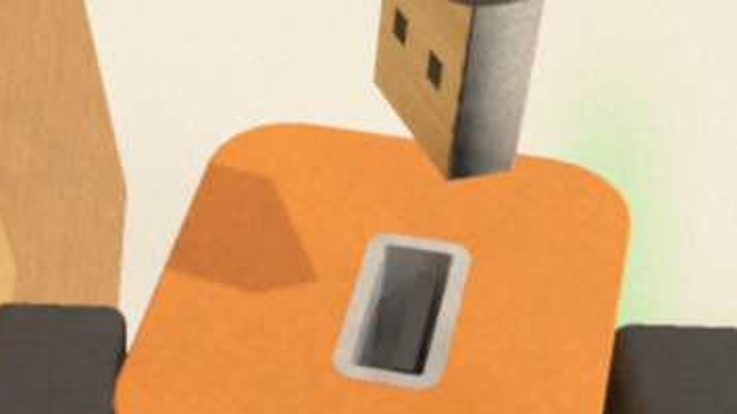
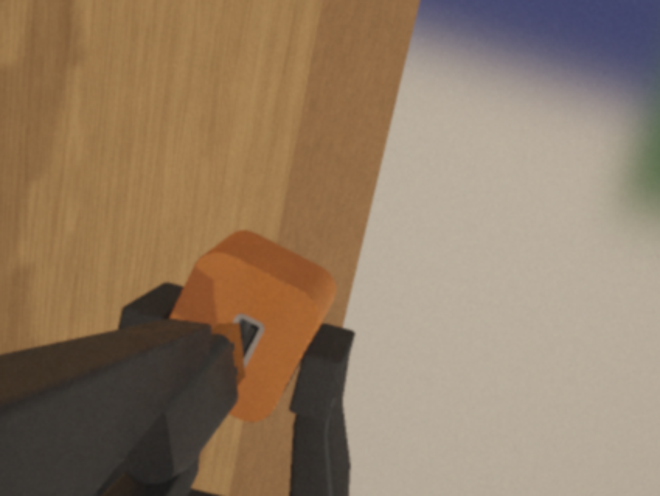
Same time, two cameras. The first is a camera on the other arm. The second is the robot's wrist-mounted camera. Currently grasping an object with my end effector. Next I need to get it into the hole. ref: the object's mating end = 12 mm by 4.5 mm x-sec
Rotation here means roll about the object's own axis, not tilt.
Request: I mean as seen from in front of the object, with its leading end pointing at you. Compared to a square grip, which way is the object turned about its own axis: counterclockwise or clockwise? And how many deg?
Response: Clockwise, 12°
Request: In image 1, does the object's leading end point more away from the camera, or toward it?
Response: Away
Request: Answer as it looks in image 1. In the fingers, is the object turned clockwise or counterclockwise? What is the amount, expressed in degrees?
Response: Counterclockwise, 12°
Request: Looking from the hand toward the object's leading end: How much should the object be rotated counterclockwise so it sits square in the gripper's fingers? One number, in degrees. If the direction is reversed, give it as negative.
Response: -12
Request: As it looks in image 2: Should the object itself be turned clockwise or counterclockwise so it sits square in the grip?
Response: Clockwise
